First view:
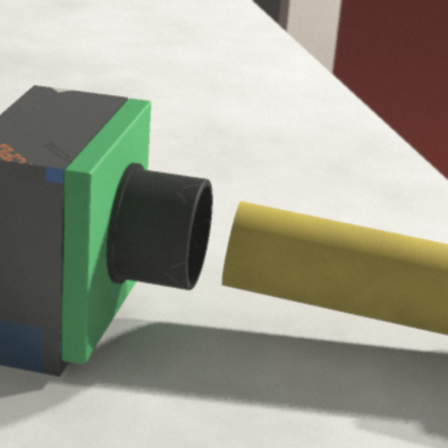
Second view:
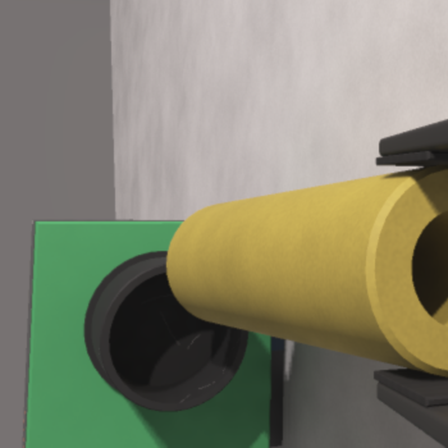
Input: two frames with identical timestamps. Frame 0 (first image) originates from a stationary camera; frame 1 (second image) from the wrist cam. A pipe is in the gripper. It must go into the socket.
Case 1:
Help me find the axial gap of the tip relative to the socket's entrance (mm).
8.3 mm
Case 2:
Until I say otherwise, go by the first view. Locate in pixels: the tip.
(231, 243)
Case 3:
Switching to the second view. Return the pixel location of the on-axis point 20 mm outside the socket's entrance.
(190, 346)
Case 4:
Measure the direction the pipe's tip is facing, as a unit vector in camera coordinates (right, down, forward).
[-0.48, 0.13, 0.87]
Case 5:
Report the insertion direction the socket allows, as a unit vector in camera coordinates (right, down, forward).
[-0.40, 0.08, 0.91]
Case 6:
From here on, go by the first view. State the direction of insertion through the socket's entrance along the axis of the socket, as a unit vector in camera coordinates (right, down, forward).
[-0.95, -0.16, 0.27]
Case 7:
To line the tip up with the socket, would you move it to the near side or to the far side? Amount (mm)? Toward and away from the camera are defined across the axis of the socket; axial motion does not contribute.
near side, 24.0 mm
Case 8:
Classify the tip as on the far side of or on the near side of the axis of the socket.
far side
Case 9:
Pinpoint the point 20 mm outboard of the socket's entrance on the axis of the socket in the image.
(253, 243)
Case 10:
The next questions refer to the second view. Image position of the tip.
(225, 262)
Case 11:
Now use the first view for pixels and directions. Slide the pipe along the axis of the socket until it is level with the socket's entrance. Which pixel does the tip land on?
(210, 239)
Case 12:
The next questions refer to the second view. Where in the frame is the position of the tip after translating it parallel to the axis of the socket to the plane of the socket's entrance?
(219, 261)
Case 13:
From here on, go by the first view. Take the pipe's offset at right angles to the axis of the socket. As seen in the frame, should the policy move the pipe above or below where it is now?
Above
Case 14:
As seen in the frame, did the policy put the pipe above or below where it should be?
Below
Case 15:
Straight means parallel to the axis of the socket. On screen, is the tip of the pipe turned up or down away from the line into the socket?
up
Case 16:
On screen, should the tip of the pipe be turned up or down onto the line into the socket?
down
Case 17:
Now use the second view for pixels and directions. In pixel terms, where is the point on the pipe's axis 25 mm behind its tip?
(256, 263)
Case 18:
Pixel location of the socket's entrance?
(177, 336)
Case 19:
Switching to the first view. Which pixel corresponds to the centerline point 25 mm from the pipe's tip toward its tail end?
(295, 256)
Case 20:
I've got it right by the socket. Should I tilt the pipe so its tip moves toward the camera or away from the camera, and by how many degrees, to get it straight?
Tip away from the camera, 4°
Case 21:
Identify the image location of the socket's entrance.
(200, 235)
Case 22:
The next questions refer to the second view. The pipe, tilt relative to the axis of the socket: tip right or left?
left
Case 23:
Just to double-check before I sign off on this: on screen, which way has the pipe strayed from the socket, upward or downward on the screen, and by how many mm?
Upward, 21.0 mm
